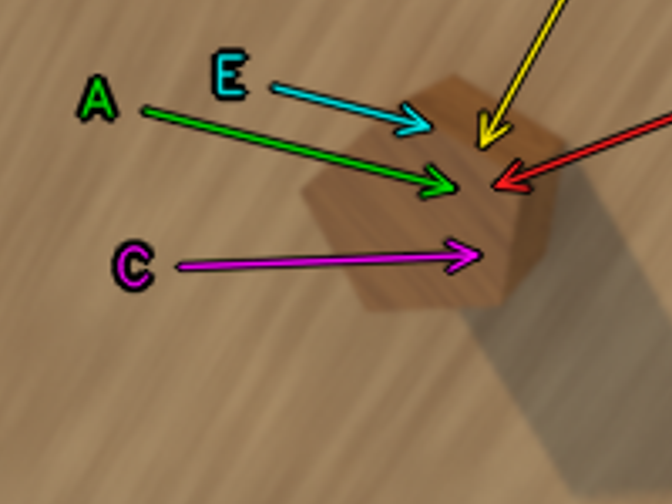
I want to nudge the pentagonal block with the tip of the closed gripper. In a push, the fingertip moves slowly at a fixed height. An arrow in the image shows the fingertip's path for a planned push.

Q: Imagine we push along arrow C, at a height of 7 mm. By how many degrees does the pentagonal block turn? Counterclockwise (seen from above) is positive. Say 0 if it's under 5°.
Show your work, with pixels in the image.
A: The push goes from [180, 266] to [476, 255].
In the image, it goes mostly right.
The center of mass is at [446, 197]. Projected to the push's height, it's at [461, 185].
The push's line passes below the center of mass.
Pushing right, below the center of mass, turns it counterclockwise.
Answer: 40
